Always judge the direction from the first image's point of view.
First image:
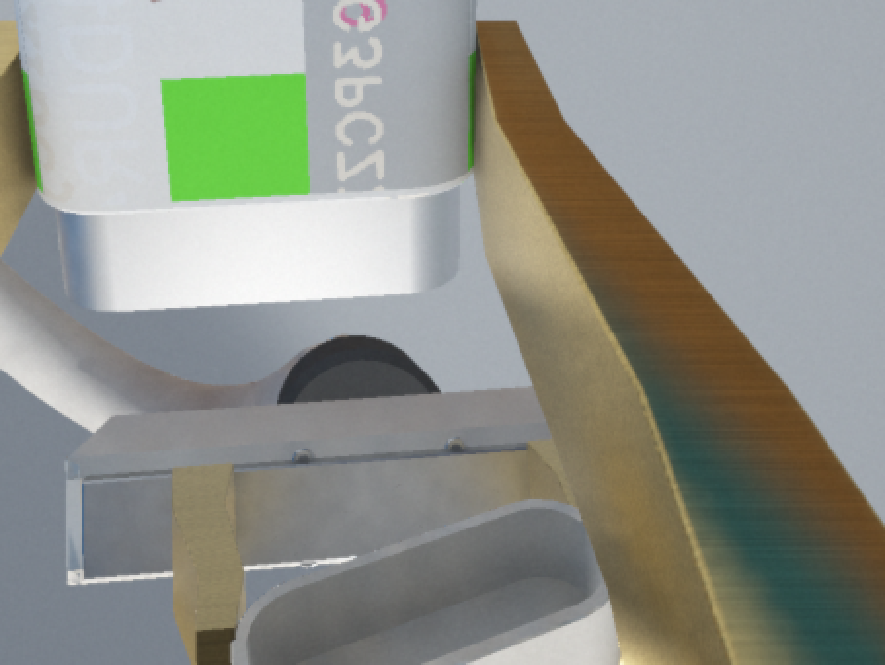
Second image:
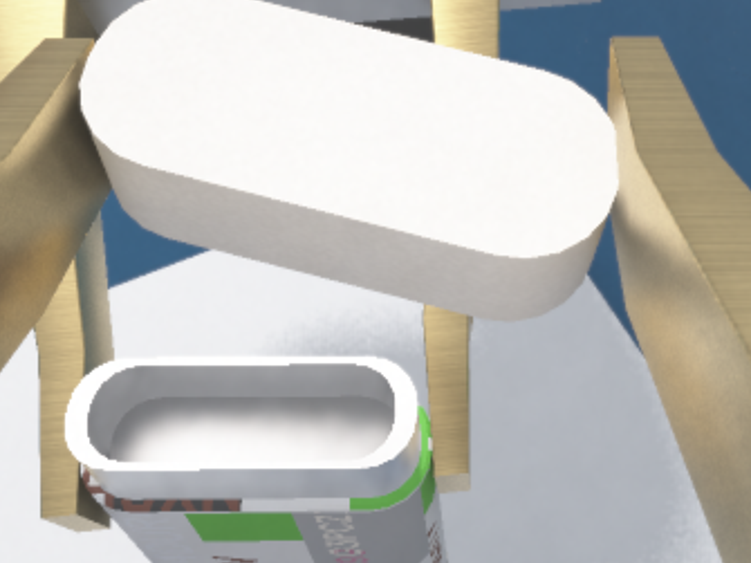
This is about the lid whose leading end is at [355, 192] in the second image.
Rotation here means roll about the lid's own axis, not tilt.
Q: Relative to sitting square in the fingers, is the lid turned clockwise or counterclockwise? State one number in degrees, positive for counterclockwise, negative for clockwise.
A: 14
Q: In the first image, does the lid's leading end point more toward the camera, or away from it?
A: toward
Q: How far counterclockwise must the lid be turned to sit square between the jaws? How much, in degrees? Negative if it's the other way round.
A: -14
